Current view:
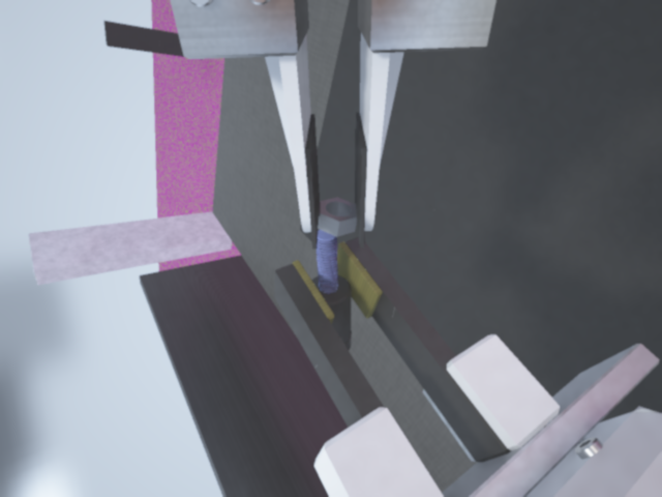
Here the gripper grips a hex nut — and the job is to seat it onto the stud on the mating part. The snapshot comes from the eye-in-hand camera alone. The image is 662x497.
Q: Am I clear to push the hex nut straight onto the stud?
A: No. Tilt the hex nut's back end 9° left and 4° away from the camera, pivoting on its leading end. Move the hex nut 2.7 mm left. Then push it straight on.
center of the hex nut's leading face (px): (335, 224)
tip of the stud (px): (326, 233)
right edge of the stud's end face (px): (336, 233)
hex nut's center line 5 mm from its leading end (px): (338, 209)
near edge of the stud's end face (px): (326, 240)
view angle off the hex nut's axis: 54°
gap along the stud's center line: 3.0 mm
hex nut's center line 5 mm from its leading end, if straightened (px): (335, 208)
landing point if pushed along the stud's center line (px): (336, 233)
